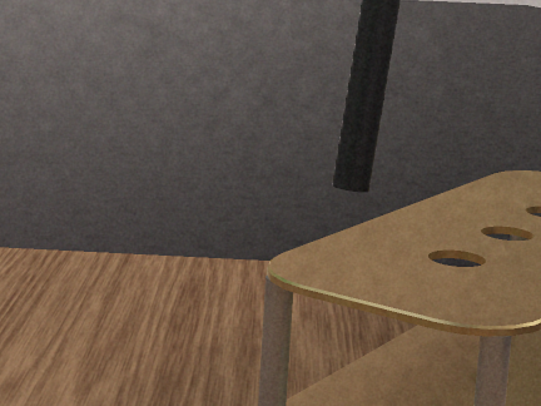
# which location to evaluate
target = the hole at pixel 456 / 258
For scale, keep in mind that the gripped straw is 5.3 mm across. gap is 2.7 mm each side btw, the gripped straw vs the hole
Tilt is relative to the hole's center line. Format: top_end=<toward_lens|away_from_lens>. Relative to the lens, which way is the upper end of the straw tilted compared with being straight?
top_end=away_from_lens
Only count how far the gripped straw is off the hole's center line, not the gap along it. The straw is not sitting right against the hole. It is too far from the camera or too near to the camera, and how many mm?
Too near to the camera, by 52.5 mm.
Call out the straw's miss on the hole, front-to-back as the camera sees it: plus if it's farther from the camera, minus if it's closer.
-52.5 mm
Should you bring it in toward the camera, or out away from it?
Out away from it
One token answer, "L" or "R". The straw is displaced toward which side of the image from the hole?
L
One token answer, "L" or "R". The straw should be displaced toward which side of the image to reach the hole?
R
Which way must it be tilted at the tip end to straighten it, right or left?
right
